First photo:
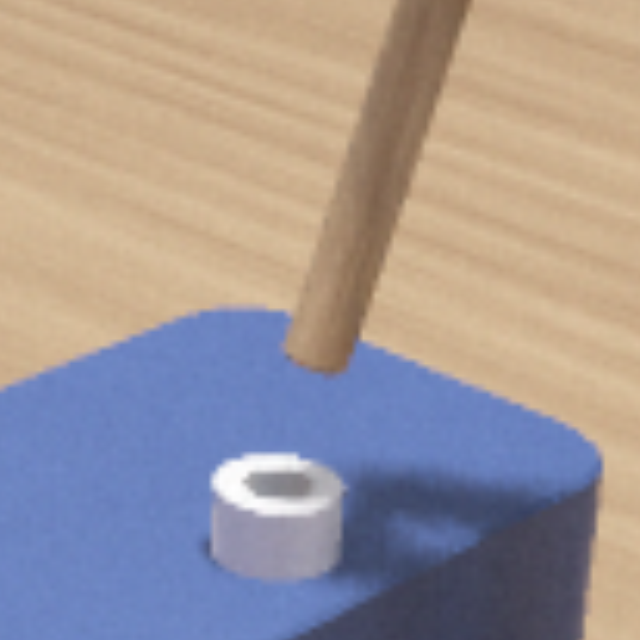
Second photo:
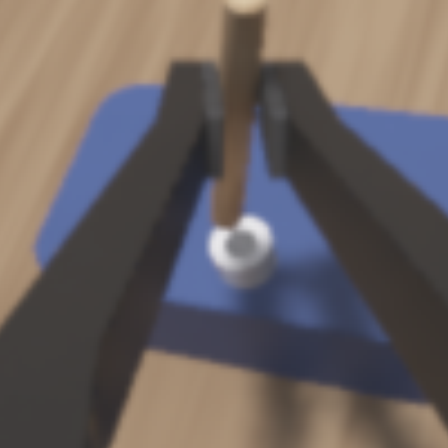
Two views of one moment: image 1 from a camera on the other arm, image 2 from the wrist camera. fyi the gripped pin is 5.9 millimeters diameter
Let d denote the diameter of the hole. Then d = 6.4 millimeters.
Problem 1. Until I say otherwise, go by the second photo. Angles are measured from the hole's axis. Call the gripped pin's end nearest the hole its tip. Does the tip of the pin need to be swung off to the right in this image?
Yes.

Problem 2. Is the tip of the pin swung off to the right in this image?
No.

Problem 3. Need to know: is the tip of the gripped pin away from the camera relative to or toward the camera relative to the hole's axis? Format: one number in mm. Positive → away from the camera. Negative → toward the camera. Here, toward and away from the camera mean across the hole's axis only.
-2

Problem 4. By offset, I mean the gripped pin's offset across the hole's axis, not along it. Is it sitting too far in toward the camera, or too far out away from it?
Too far in toward the camera

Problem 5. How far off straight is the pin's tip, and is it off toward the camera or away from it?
13°, away from the camera

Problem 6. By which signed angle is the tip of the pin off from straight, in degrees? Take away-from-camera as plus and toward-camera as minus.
+13°

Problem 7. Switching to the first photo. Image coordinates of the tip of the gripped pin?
(313, 364)

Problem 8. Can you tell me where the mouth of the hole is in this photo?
(279, 484)

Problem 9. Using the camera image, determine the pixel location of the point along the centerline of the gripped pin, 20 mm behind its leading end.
(386, 144)

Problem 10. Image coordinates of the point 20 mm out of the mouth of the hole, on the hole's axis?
(292, 273)

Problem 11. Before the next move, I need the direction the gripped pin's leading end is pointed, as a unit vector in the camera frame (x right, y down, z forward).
[-0.32, 0.88, 0.35]

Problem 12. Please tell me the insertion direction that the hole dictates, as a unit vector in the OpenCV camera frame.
[-0.09, 0.85, 0.52]

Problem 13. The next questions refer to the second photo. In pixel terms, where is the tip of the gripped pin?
(226, 217)

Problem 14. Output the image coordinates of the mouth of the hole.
(240, 243)

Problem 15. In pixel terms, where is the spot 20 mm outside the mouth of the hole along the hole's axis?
(217, 180)

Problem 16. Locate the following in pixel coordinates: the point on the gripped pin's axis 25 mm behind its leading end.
(232, 152)

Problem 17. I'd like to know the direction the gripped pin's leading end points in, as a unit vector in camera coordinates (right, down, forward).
[0.00, 0.56, 0.83]

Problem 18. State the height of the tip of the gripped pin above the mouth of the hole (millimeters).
12 mm

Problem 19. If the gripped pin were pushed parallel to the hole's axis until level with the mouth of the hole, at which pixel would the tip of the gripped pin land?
(239, 254)

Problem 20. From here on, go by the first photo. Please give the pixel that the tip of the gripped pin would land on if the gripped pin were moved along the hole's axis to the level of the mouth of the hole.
(304, 491)
